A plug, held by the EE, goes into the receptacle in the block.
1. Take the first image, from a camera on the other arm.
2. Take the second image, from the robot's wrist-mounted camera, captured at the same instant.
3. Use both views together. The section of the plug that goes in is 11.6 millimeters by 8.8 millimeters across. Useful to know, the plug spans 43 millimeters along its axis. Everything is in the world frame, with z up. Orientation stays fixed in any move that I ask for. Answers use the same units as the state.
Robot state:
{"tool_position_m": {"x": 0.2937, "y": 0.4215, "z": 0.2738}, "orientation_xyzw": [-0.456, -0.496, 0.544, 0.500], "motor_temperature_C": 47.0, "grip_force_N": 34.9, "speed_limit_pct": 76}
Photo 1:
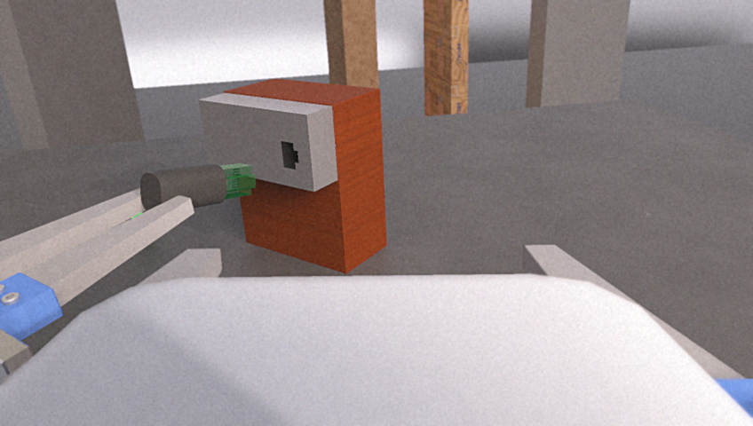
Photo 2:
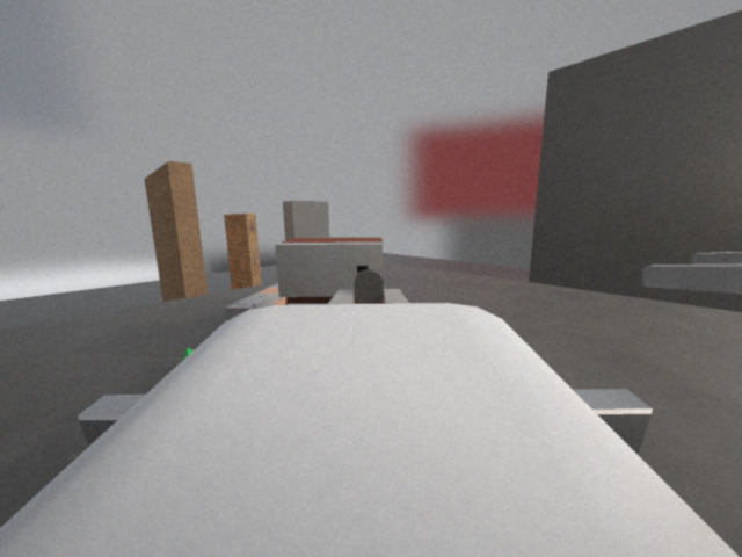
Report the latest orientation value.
[-0.456, -0.496, 0.544, 0.500]

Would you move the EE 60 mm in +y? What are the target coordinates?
{"x": 0.2937, "y": 0.4815, "z": 0.2738}
